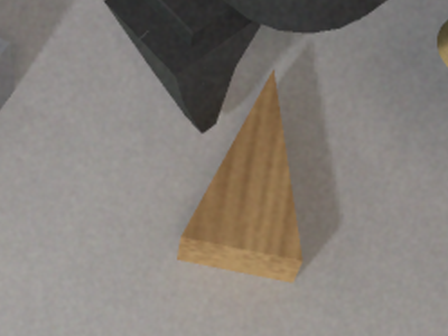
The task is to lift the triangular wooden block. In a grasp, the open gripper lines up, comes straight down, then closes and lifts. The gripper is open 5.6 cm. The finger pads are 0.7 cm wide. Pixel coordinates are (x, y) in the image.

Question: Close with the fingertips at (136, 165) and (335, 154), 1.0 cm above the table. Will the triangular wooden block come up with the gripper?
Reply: Yes
